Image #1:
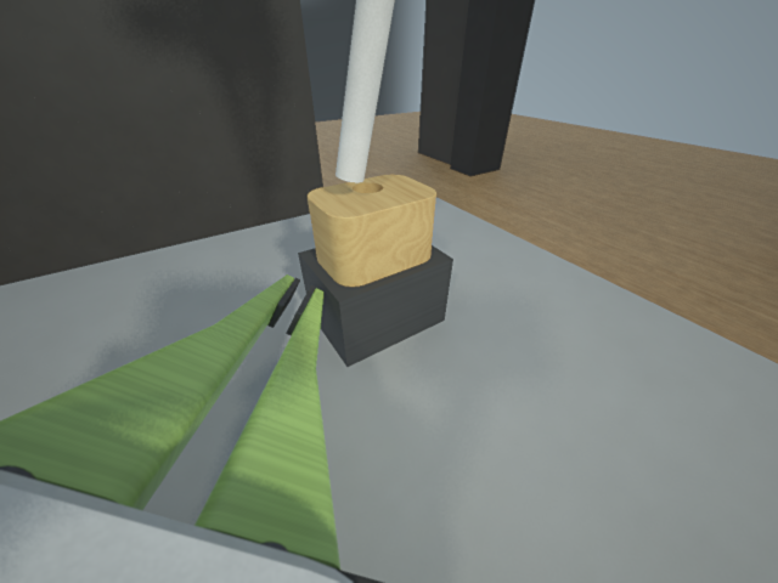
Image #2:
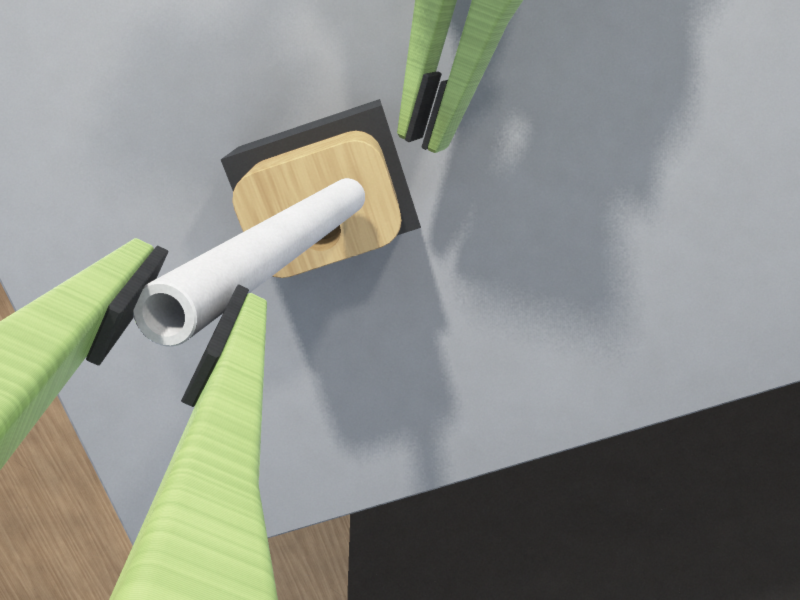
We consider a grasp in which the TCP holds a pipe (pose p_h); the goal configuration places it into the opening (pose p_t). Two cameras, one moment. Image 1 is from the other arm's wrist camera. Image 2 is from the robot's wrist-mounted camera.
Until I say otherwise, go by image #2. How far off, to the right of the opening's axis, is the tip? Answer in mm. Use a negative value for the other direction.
10.6
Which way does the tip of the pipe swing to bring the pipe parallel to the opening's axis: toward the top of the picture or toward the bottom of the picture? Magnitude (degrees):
1° up
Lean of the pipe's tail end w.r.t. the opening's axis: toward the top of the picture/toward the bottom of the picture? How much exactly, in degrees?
1° up
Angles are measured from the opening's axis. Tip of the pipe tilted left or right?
Right
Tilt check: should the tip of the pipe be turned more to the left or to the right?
left
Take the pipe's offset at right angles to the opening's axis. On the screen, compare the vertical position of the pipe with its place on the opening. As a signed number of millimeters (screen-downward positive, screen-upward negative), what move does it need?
+14.3 mm
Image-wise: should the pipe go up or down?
Down
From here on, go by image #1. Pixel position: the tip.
(349, 177)
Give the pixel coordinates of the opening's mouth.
(367, 187)
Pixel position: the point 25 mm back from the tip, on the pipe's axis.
(359, 112)
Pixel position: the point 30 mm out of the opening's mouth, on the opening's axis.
(365, 118)
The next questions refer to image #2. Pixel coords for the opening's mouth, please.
(320, 230)
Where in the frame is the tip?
(347, 196)
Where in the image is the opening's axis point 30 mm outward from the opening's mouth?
(314, 251)
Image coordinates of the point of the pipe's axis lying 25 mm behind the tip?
(328, 208)
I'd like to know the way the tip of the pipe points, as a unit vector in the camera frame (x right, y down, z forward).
[0.18, -0.28, 0.94]
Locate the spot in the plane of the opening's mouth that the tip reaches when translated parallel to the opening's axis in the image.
(348, 191)
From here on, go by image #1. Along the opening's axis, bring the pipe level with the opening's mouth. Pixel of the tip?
(351, 200)
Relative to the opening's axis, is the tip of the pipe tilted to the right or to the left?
left
